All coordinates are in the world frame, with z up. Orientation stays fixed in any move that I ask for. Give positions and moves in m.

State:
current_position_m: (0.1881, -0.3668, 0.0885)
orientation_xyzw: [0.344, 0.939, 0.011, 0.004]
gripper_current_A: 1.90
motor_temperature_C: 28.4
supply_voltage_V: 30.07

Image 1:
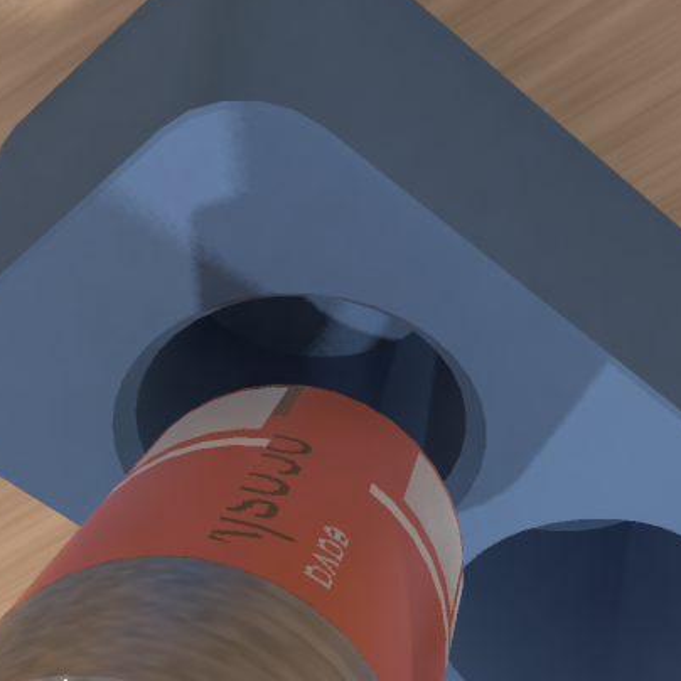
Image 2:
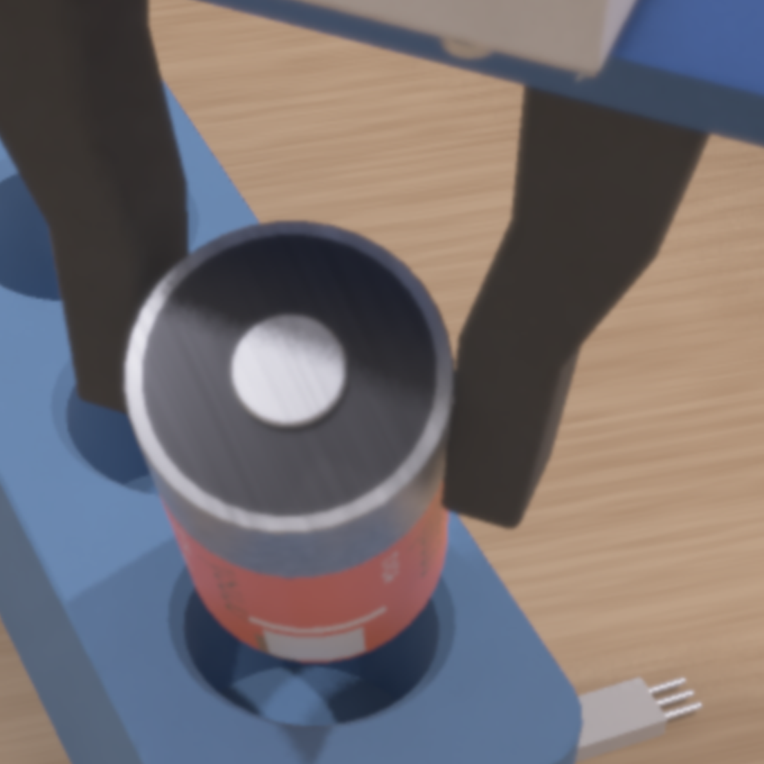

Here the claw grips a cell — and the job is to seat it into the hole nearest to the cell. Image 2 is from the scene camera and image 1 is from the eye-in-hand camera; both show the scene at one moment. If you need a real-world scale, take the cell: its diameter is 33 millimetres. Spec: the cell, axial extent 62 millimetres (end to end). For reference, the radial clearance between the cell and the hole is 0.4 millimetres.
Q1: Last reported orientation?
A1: [0.344, 0.939, 0.011, 0.004]

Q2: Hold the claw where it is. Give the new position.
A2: (0.1881, -0.3668, 0.0885)
